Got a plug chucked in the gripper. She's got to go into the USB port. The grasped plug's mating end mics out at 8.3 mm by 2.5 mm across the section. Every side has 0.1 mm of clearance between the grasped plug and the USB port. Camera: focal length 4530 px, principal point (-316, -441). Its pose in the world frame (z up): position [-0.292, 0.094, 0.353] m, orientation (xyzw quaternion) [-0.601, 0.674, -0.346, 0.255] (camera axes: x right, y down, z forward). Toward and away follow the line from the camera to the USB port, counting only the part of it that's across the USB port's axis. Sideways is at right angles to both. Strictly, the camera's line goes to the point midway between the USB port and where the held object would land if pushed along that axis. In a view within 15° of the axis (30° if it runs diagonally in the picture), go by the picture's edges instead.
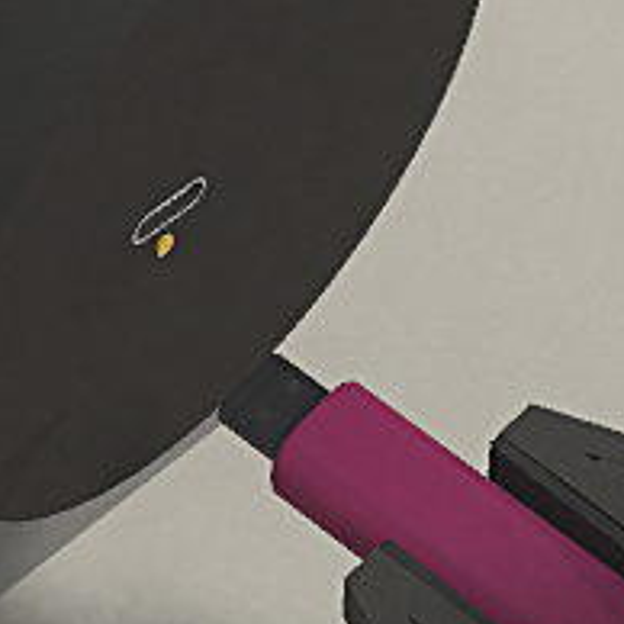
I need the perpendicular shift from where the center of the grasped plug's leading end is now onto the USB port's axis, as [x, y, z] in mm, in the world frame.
[0.5, -0.7, 11.5]
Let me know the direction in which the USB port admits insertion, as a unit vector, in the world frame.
[0.82, 0.58, 0.00]
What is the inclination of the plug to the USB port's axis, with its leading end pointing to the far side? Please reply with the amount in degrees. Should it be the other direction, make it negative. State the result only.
-2
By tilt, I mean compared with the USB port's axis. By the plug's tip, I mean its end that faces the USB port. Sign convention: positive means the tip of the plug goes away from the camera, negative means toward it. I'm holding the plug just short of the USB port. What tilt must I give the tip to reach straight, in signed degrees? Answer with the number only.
2
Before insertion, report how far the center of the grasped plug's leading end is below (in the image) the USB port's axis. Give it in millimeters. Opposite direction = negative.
+7.7
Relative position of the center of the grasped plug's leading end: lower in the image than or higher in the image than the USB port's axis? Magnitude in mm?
lower, 7.7 mm
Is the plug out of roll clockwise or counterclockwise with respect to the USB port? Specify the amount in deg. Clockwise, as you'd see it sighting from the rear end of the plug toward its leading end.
counterclockwise, 12°
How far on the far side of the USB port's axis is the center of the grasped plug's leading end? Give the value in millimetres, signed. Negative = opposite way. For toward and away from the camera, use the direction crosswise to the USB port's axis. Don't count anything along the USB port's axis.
+8.5
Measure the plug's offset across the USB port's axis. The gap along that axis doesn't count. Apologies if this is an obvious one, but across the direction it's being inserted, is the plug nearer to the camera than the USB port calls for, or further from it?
further
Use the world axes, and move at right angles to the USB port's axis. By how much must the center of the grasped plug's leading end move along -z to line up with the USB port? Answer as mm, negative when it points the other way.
-11.5
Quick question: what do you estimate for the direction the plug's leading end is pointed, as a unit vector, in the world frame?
[0.79, 0.61, 0.02]
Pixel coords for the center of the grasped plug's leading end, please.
(246, 385)
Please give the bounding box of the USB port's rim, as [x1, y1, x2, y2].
[135, 180, 202, 240]
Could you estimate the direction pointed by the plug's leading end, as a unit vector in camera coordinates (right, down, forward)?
[-0.72, -0.49, 0.49]
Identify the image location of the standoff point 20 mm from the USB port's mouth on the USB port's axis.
(350, 348)
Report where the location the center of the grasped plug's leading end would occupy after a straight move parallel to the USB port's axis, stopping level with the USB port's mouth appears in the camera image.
(144, 305)
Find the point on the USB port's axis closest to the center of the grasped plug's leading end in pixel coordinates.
(273, 289)
